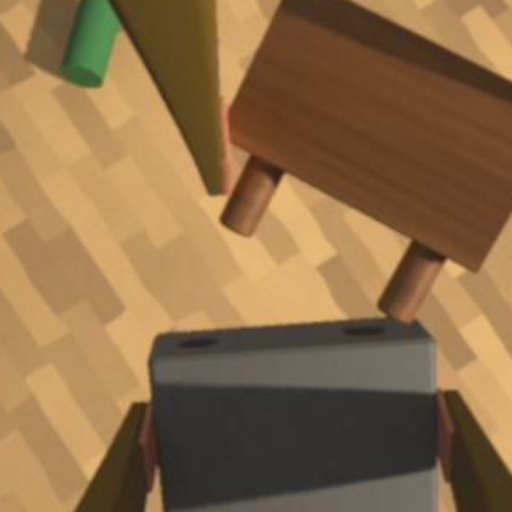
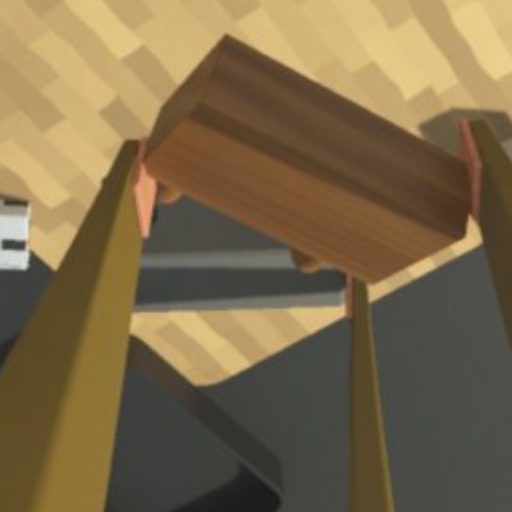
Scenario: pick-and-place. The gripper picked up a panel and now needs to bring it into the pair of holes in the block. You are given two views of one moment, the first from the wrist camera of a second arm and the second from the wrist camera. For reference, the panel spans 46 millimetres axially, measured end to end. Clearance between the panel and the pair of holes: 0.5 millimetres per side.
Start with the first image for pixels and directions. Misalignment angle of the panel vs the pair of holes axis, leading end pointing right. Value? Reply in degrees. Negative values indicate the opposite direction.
-30
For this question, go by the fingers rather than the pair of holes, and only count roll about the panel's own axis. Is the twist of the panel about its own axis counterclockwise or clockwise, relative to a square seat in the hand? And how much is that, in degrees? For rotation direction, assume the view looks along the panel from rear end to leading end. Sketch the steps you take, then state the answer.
Across its leading end, its midline runs from (218,221) to (408,324)
Square in the fingers, that would run from (214,224) to (406,317)
So it's rolled about 18° clockwise
Final answer: 18° clockwise
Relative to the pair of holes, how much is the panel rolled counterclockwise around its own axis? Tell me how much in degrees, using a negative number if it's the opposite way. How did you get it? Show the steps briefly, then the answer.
Across its leading end, its midline runs from (218,221) to (408,324)
Matched to the pair of holes, that would run from (214,224) to (406,318)
So it's rolled about 16° clockwise
Final answer: -16
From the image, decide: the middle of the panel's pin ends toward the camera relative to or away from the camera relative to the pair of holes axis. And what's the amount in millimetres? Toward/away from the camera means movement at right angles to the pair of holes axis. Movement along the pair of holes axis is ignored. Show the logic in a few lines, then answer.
The first image: leading end at (312,272), pair of holes at (281,335)
The second image: leading end at (234,222), pair of holes at (213,210)
Let g be the gap along the axis, d the offset away from the first image's camera, and s the offset to the right in the first image
s ≈ 6.9 mm
In the first image it looks 11.8 mm out along the axis: 0.97 g + 0.26 d - 0.01 s = 11.8
In the second image it looks -3.6 mm out along the axis: 0.41 g + 0.86 d - 0.29 s = -3.6
Solving: g = 14.6 mm, d = -8.8 mm
Final answer: 8.8 mm toward
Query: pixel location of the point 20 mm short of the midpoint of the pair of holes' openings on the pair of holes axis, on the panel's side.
(275,239)
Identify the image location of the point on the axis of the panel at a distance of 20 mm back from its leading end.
(362,178)
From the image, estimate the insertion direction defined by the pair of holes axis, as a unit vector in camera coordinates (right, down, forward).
[0.07, 0.96, 0.27]
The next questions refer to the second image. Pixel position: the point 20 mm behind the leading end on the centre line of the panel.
(278,189)
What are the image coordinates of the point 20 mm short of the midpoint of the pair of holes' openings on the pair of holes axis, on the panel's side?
(203,172)
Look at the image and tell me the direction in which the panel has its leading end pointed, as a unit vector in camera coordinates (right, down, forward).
[-0.45, 0.43, 0.78]
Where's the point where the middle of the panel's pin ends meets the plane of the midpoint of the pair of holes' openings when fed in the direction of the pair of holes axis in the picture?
(240,248)
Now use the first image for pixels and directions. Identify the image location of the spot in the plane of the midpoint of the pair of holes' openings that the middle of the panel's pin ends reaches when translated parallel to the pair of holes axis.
(316,345)
